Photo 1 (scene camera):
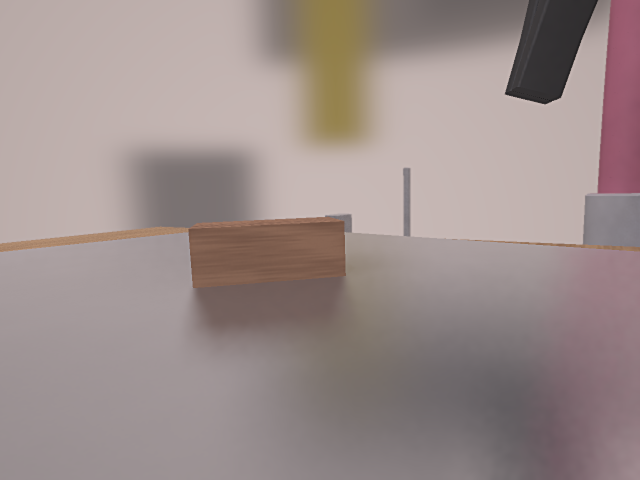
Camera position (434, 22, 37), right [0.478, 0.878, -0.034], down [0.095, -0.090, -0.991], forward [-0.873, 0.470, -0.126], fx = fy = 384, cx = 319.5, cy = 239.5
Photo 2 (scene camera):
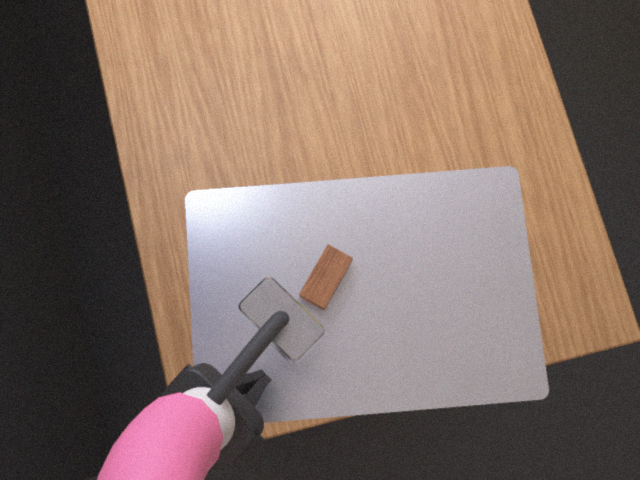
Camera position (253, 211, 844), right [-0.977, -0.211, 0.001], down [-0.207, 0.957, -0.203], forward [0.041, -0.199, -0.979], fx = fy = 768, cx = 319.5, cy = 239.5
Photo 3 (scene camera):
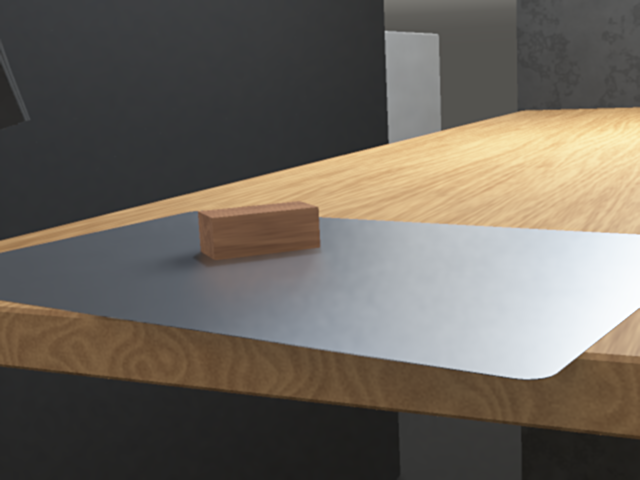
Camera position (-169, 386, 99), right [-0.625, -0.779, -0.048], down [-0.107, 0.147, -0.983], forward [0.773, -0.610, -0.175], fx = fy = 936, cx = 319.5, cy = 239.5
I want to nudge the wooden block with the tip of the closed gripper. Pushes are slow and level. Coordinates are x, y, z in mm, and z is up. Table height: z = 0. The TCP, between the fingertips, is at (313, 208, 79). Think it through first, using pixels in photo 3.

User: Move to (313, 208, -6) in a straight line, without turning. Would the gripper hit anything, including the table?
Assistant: Path of the gripper's tip: (8, 127) to (25, 287)
Height above the table: 79 mm to -6 mm
After 78 mm, a finger hits the table at (4, 278).
Answer: Yes
